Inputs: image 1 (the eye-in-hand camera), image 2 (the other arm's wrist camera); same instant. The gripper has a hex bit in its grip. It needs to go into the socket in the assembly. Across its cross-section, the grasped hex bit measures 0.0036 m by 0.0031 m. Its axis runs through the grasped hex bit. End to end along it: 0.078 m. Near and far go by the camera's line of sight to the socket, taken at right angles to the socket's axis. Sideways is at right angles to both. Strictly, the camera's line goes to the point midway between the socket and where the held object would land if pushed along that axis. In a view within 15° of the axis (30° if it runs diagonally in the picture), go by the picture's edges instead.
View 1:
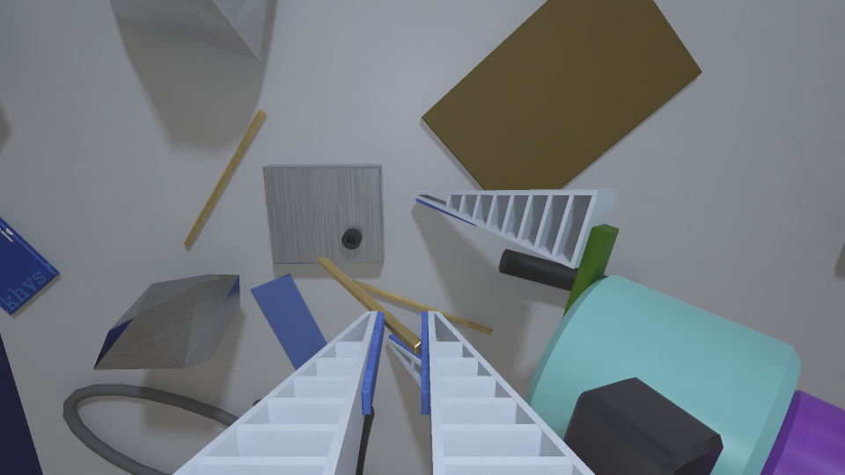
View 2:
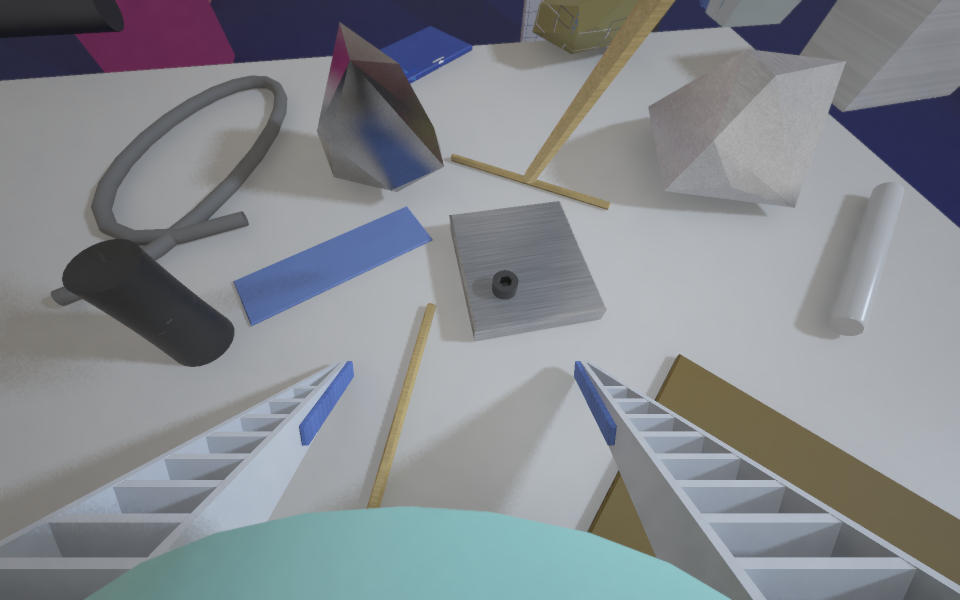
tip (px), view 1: [321, 260]
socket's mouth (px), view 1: [351, 240]
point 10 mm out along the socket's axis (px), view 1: [347, 247]
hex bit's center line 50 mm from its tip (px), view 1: [374, 307]
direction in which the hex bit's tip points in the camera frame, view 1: [-0.49, -0.23, 0.84]
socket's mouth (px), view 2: [505, 280]
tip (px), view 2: [529, 177]
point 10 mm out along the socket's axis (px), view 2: [508, 262]
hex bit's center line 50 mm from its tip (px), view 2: [628, 39]
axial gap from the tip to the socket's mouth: 3.9 cm
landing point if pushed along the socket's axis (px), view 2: [514, 266]
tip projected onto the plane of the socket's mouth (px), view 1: [339, 231]

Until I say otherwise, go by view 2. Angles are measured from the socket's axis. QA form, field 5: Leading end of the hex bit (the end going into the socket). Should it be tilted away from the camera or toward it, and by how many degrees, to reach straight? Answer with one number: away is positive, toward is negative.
-27°

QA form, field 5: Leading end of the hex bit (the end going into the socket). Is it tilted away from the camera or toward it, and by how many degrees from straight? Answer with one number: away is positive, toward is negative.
27°

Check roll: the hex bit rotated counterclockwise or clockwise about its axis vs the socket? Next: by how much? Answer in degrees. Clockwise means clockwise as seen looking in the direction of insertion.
Unclear from this view: somewhere between 9° clockwise and 19° counterclockwise. A closer look or another angle would help.

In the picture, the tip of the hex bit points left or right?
left

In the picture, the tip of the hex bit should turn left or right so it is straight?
right

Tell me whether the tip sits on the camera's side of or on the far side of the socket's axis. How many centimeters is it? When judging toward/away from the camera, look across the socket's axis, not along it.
far side, 0.6 cm

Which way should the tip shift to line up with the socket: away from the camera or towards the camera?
towards
